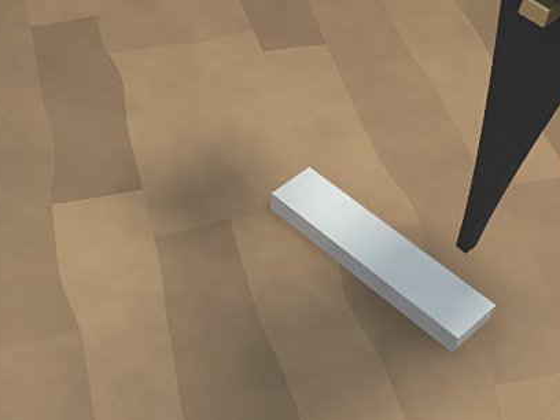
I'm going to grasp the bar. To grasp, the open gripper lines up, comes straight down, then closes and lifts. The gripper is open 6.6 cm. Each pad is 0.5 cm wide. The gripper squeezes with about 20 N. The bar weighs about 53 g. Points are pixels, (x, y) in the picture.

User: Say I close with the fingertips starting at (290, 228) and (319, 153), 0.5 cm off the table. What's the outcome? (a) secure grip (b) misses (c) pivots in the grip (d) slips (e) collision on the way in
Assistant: d
